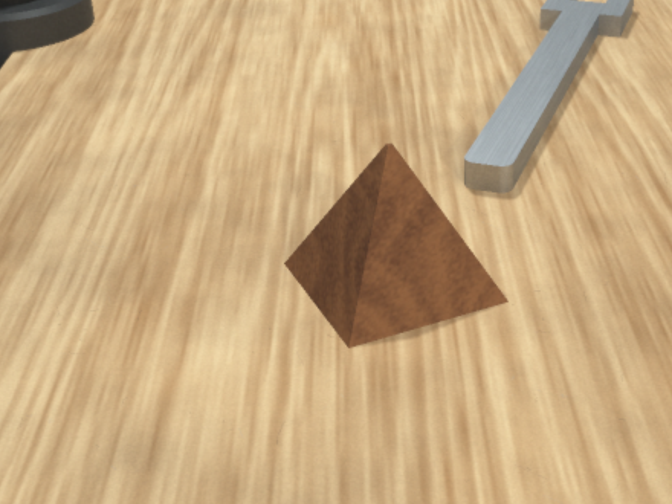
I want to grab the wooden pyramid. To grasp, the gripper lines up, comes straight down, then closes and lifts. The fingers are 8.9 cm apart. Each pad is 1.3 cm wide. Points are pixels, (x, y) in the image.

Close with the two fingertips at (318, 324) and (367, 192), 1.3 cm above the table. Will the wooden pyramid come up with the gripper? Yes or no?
No
